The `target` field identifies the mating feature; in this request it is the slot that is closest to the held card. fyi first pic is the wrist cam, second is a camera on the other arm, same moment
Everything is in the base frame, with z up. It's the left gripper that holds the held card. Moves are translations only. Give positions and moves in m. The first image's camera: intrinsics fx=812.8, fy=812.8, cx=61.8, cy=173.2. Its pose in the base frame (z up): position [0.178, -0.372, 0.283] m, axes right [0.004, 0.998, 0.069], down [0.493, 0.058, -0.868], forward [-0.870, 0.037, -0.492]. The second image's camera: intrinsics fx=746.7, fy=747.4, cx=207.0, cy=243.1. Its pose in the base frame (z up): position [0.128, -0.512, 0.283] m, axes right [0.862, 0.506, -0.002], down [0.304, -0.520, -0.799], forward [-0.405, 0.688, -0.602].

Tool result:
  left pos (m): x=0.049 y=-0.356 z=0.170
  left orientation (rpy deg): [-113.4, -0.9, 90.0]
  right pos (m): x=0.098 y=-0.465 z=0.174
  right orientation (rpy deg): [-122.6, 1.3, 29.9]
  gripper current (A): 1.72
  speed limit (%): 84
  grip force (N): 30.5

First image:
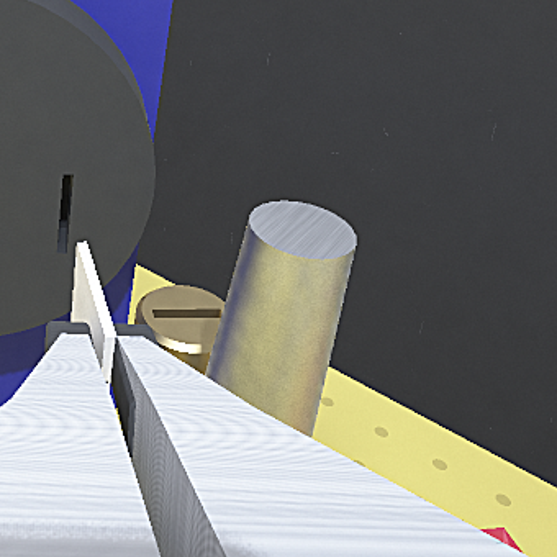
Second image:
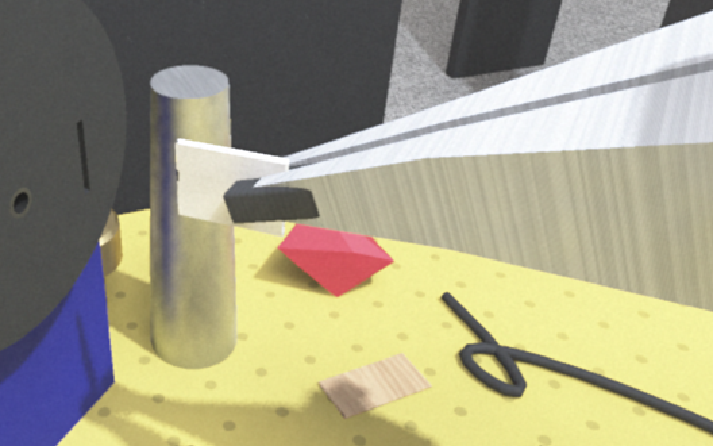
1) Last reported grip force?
30.5 N
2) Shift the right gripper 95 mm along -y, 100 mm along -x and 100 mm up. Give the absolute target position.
x=-0.002 y=-0.560 z=0.274
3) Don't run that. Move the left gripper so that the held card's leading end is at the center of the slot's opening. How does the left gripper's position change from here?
x=-0.032 y=-0.003 z=-0.002
